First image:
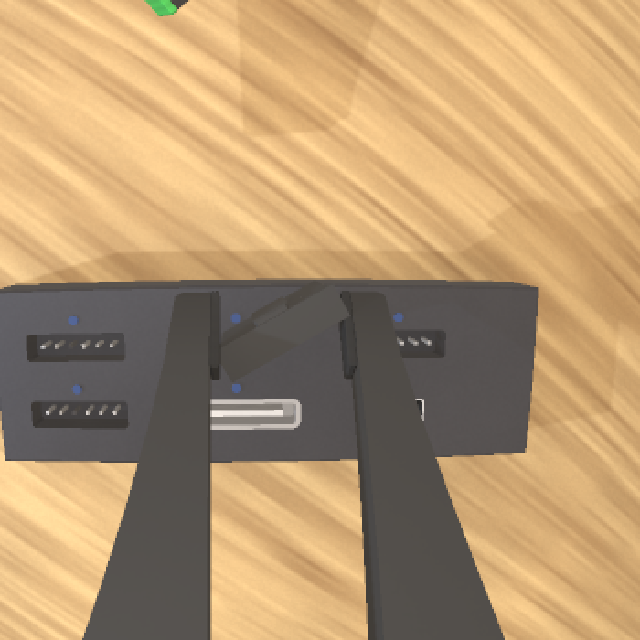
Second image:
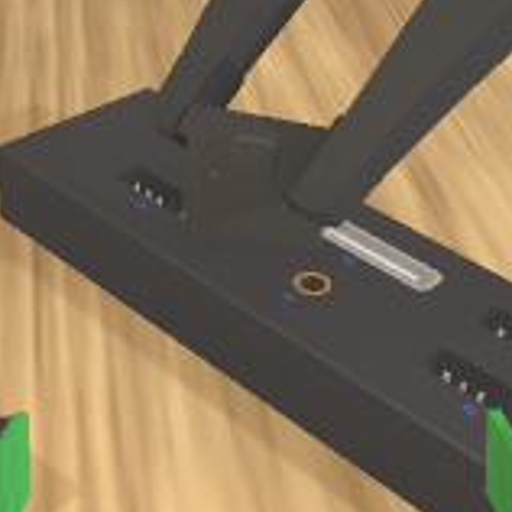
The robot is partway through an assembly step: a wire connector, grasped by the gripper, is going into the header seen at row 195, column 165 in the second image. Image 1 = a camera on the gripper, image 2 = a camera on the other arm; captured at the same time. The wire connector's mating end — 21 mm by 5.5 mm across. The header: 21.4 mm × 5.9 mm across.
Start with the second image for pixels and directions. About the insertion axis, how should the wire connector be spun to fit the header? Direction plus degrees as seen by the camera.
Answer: CW 30°
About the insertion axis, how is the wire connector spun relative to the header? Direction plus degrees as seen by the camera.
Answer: CCW 30°
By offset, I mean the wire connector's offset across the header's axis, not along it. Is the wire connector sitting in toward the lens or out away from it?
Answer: in
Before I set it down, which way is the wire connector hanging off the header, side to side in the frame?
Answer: Right
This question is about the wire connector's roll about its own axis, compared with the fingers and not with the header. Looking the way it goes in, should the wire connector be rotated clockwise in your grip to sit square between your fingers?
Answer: Yes
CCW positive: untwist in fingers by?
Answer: -30°
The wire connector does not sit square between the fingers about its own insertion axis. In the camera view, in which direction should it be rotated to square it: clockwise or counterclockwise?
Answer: Clockwise
